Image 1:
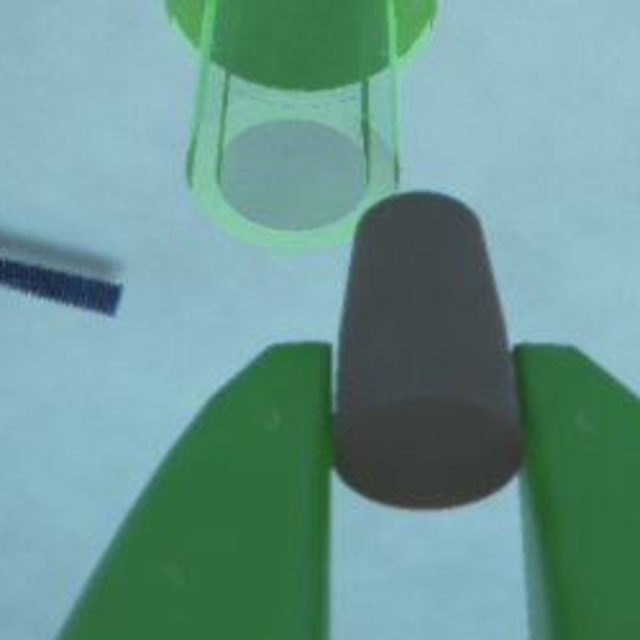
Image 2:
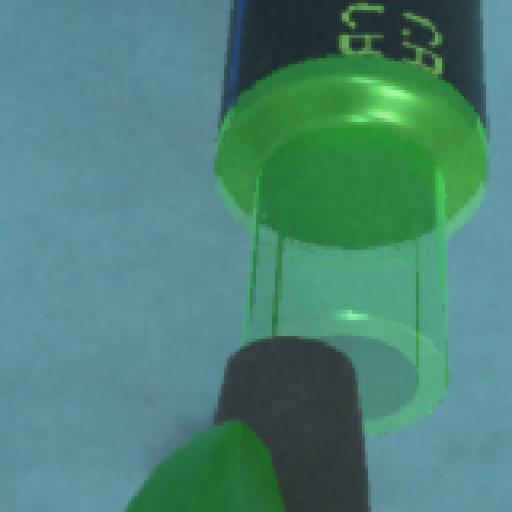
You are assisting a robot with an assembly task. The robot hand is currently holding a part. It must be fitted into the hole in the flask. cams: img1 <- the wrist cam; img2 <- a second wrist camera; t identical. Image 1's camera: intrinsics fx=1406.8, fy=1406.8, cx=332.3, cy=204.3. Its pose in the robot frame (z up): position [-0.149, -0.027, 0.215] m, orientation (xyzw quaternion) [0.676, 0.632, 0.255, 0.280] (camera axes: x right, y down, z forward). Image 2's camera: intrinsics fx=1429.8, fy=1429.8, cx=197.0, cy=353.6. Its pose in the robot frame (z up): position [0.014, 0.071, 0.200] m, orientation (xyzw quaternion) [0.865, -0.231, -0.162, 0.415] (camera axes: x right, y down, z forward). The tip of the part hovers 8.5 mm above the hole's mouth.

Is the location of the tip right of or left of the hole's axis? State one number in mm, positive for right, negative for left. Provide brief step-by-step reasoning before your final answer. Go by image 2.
Tip at (290, 376), hole at (343, 381)
Gap along the axis ≈ 8.5 mm
Pushed straight in, it lands at (294, 310)
Its miss has a component of 51.8 px left
Scale that way ≈ 9.44 px/mm
Offset = 51.8 / 9.44 = 5.5 mm
Answer: -5.5

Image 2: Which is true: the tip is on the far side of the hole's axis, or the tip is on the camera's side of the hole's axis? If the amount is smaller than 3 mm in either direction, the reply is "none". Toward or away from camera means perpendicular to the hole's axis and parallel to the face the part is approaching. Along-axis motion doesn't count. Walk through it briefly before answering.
Image 2: tip at (290, 376), hole at (343, 381)
Image 1: tip at (418, 237), hole at (292, 177)
Let g be the gap along the axis, d the offset away from image 2's camera, and s the offset to the right in image 2
s ≈ -5.5 mm
In image 2 it looks -0.3 mm out along the axis: 0.8 g + 0.59 d + 0.01 s = -0.3
In image 1 it looks 13.1 mm across the axis (right is positive): -0.92 d - 0.39 s = 13.1
Solving: g = 8.5 mm, d = -11.9 mm
Answer: camera's side

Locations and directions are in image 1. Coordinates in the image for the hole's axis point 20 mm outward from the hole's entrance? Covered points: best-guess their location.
(286, 319)

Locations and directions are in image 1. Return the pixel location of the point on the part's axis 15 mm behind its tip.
(423, 350)

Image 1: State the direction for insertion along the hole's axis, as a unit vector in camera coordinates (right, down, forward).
[0.01, -0.70, 0.71]

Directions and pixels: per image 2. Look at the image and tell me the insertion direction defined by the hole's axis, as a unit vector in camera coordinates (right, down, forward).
[0.09, -0.79, 0.60]

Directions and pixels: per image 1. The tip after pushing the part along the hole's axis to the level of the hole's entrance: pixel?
(415, 179)
